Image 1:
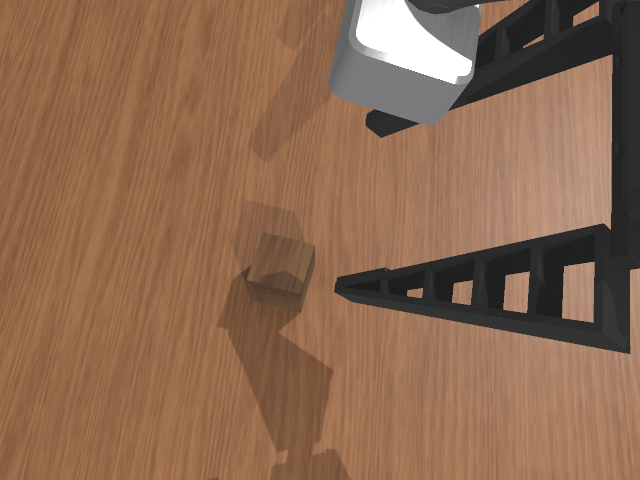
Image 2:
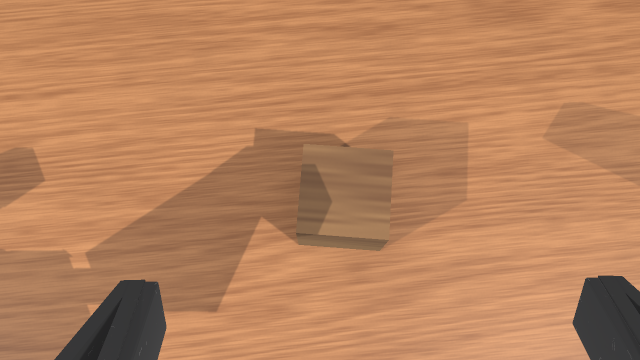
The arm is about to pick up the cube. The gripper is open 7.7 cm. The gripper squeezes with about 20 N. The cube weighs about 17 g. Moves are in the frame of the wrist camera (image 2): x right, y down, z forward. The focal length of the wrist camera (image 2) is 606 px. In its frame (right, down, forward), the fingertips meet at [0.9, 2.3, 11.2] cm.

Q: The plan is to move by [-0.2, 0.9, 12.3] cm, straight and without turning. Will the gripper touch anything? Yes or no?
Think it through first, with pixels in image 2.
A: Path of the gripper's tip: [370, 301] to [339, 261]
Height above the table: 11.3 cm to -0.9 cm
After 11.0 cm, a finger hits the table at [223, 277].
Answer: Yes

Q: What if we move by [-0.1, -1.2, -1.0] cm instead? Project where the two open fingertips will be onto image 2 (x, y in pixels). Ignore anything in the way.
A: [144, 243] and [598, 239]

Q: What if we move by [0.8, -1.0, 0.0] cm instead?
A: [206, 251] and [620, 247]
